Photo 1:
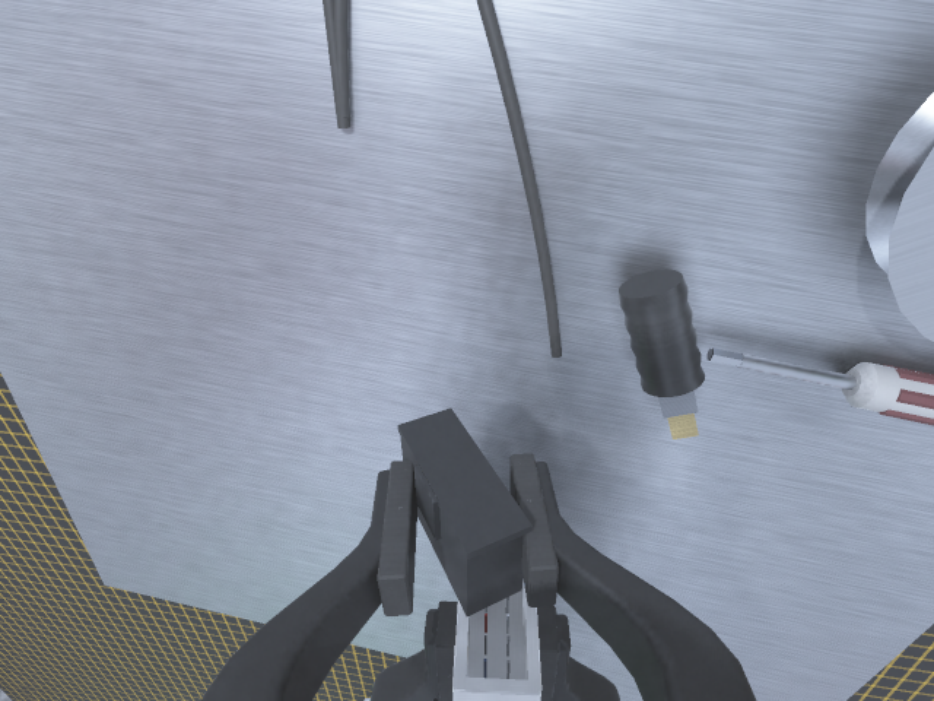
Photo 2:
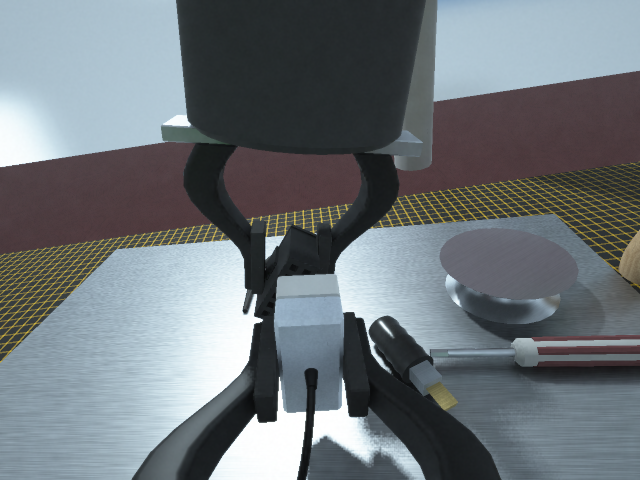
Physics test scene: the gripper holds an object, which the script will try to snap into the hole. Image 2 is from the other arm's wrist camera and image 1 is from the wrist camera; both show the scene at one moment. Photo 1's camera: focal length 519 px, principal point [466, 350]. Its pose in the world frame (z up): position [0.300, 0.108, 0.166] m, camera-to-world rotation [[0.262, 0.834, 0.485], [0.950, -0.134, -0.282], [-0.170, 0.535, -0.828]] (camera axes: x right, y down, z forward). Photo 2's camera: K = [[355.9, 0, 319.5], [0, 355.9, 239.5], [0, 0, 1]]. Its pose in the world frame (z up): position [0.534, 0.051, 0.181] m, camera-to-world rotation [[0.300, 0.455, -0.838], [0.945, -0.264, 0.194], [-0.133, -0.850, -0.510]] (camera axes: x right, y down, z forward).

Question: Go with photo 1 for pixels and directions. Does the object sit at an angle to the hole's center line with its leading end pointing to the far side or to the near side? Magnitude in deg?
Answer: far side, 2°

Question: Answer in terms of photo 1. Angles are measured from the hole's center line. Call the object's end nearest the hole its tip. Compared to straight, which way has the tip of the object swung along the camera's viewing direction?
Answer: Away from the camera

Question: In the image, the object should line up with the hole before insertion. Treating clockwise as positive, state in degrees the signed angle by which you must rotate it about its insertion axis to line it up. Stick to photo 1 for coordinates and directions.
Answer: +29°

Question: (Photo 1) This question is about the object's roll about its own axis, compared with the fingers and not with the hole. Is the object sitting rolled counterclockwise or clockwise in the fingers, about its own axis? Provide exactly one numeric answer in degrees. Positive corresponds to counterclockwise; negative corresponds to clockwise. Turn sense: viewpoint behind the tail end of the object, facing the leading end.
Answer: 23

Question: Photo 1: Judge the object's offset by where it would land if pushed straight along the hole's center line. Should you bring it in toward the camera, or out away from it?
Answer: In toward the camera

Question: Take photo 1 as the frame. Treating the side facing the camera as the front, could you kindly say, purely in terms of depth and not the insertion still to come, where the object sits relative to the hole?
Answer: Behind it
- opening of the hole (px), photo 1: [497, 601]
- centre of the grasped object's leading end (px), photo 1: [459, 538]
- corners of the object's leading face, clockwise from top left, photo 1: [406, 493], [452, 476], [521, 591], [466, 617]
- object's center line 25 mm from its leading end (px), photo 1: [458, 472]
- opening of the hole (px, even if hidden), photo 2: [309, 321]
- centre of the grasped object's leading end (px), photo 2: [285, 294]
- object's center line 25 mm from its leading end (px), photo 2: [287, 260]
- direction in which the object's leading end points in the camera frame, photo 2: [0.04, 0.55, -0.84]
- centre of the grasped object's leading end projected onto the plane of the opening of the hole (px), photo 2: [283, 329]
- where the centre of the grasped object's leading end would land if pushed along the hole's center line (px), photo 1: [461, 587]

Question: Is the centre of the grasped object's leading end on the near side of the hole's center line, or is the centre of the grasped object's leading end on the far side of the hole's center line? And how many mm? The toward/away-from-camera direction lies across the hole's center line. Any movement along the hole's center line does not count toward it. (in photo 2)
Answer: far side, 4.0 mm

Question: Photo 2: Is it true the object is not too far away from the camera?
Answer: No
